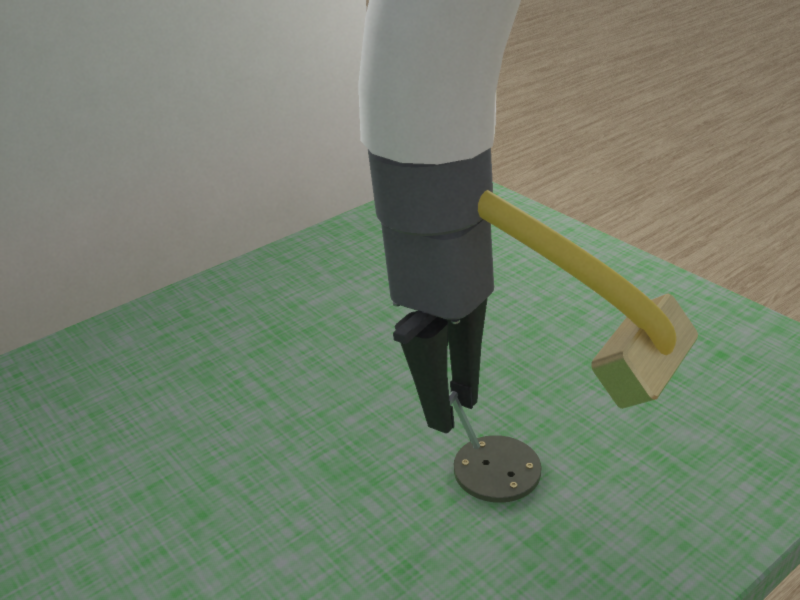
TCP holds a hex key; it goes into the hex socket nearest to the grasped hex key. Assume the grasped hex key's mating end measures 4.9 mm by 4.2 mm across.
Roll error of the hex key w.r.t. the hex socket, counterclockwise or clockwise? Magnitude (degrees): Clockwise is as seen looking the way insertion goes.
Hard to tell from this view: somewhere between 31.0° clockwise and 13.0° counterclockwise. A closer look or another angle would help.
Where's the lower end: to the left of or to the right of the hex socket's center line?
Left
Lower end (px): (477, 446)
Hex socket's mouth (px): (485, 462)
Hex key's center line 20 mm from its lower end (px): (466, 424)
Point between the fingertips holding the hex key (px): (453, 414)
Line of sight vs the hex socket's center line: 45.4°
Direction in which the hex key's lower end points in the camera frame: [0.38, 0.78, 0.50]
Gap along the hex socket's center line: 13.1 mm
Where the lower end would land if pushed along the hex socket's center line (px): (476, 461)
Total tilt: 19.9°
